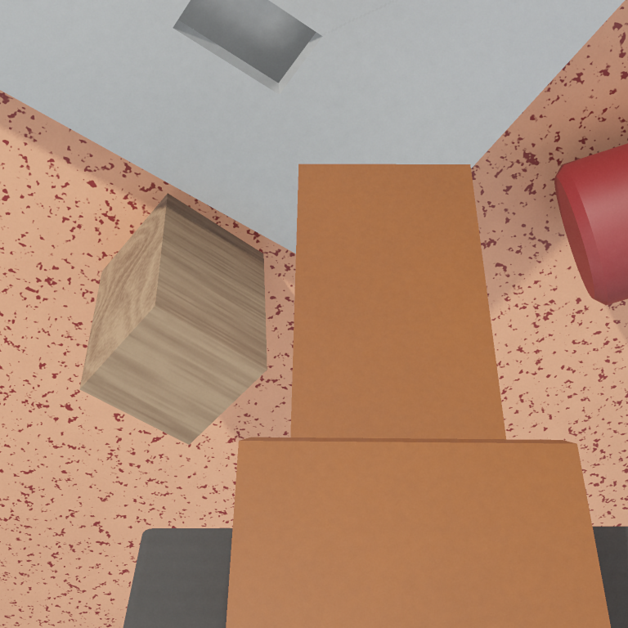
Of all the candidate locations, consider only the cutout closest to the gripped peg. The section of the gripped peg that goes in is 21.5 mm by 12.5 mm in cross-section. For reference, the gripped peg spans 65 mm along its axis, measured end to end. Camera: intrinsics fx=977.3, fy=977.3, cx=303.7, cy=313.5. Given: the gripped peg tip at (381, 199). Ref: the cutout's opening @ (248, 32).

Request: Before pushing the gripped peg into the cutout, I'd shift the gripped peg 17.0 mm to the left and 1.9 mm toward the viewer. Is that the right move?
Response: No. Tilt the gripped peg's tail end 5.0 deg to the right and 12.2 deg toward the viewer, pivoting on its leading end. Twist it 36.3 deg clockwise, as seen from its tail end. Then make that move, and guide it straight in.
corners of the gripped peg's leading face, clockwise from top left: (298, 163), (470, 164), (459, 233), (300, 232)
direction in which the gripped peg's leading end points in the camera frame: [0.02, -0.78, 0.63]
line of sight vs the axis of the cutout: 22.6 deg
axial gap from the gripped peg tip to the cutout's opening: 55.3 mm
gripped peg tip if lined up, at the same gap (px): (250, 202)
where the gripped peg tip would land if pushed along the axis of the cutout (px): (346, 31)
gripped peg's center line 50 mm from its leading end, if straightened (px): (443, 494)
